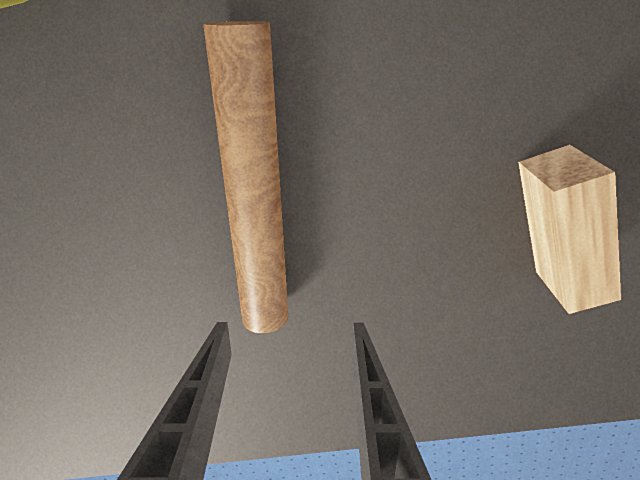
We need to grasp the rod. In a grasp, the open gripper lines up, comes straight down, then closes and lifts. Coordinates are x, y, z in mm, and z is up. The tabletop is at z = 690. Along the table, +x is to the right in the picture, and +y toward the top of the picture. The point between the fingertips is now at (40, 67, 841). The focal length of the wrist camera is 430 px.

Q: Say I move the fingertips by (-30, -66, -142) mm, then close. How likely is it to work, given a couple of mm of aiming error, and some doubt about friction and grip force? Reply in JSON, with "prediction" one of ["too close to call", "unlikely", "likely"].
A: {"prediction": "likely"}

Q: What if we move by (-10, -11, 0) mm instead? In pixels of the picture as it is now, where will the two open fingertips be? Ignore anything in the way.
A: (206, 361) and (325, 361)

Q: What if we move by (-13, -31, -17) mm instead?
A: (213, 366) and (315, 367)

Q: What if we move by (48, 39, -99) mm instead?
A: (350, 146) and (436, 146)

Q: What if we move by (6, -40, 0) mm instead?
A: (255, 413) and (364, 413)

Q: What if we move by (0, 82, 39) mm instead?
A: (145, 148) and (382, 149)

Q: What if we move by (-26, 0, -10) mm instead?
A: (164, 320) and (281, 321)

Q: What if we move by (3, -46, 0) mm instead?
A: (248, 423) and (355, 423)

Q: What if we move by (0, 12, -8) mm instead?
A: (230, 297) and (352, 297)
